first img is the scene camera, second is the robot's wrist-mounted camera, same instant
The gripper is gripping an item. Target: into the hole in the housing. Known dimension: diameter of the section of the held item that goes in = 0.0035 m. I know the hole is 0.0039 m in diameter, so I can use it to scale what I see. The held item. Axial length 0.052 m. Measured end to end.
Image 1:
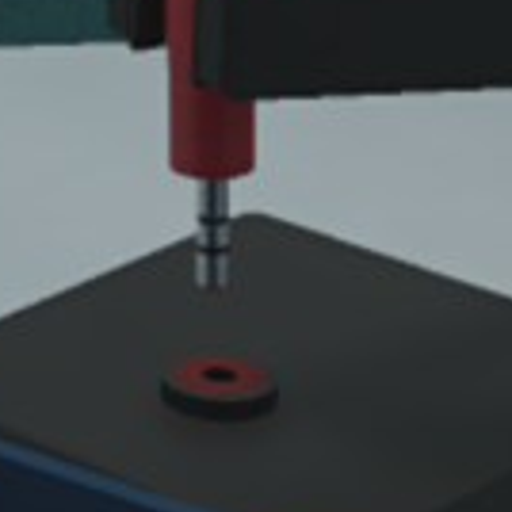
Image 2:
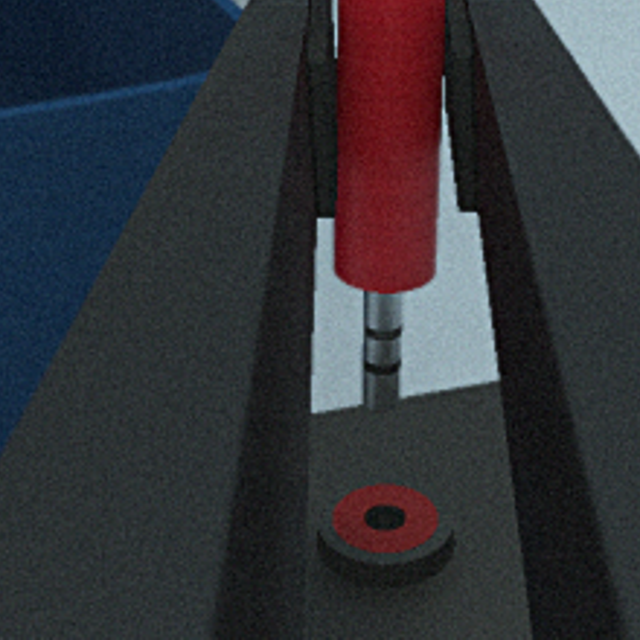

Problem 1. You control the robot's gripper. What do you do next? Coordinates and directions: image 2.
Swing the item's rear end 3° left, pivoting on its tip. Shift the item 1.4 mm to the near side. Then push it straight in.
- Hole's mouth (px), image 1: [219, 375]
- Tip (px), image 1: [213, 285]
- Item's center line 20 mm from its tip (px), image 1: [211, 113]
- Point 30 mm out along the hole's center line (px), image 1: [228, 121]
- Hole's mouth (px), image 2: [385, 517]
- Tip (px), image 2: [380, 405]
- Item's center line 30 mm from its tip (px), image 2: [389, 100]
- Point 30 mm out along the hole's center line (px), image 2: [379, 227]
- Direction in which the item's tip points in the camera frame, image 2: [-0.02, 0.96, 0.28]
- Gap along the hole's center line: 11.1 mm
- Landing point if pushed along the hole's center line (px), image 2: [382, 508]
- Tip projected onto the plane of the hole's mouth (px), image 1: [210, 378]
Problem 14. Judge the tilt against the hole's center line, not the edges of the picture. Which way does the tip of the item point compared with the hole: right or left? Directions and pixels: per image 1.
Right
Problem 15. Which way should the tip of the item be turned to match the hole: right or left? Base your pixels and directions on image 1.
Left
